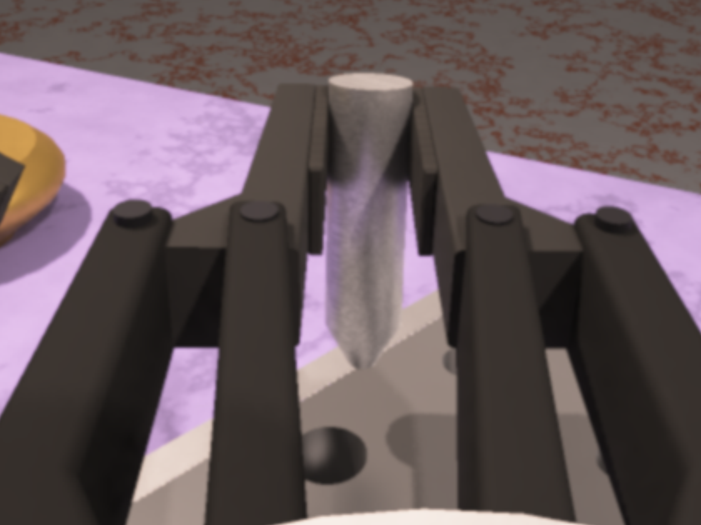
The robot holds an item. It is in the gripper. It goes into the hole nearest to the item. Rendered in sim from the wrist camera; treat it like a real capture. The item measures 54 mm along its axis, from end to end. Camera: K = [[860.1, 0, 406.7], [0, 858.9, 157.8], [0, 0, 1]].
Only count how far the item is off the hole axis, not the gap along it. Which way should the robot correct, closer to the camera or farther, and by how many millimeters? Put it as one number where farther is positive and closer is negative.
-7.3 mm

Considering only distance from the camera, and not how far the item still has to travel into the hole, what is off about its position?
It is too far from the camera

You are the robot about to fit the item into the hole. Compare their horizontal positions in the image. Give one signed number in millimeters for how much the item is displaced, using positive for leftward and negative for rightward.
-5.8 mm

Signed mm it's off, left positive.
-5.8 mm

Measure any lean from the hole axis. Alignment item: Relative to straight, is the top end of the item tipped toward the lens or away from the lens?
The top end is tipped 9.8° away from the lens.

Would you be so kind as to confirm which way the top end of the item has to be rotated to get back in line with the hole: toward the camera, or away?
Toward
